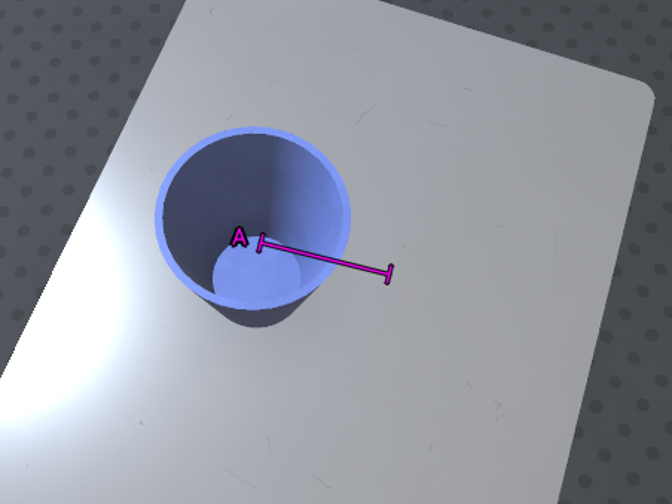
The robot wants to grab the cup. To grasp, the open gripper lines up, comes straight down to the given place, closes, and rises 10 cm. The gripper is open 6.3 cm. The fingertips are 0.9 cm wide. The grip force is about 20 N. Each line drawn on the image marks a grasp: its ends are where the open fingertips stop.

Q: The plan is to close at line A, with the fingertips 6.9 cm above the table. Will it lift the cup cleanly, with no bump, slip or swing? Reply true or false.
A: true
